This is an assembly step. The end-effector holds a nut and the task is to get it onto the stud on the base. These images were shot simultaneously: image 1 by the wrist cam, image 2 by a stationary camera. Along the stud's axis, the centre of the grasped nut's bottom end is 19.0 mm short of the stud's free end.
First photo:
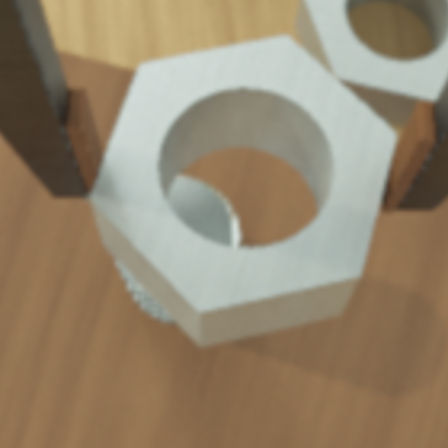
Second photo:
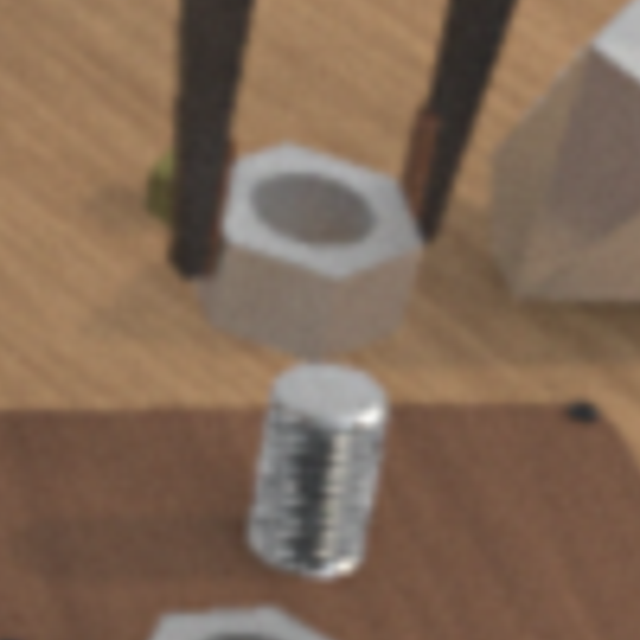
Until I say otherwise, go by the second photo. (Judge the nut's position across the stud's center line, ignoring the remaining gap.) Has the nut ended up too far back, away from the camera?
No
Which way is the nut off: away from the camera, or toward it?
toward
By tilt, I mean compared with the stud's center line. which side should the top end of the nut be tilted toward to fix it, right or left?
left
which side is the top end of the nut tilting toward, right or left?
right
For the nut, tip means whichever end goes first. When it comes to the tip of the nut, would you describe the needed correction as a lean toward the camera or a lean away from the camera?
Toward
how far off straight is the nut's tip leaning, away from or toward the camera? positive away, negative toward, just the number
+6°
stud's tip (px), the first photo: [175, 235]
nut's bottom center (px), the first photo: [241, 217]
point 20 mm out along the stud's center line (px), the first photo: [169, 203]
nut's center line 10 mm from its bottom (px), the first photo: [244, 188]
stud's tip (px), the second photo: [330, 391]
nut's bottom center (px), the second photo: [291, 295]
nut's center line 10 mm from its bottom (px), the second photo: [303, 245]
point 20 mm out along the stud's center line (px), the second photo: [347, 286]
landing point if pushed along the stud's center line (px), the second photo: [276, 396]
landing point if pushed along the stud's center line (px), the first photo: [237, 246]
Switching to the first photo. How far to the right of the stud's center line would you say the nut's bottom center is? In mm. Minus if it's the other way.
+9
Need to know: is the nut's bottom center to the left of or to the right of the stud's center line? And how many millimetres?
9 mm right
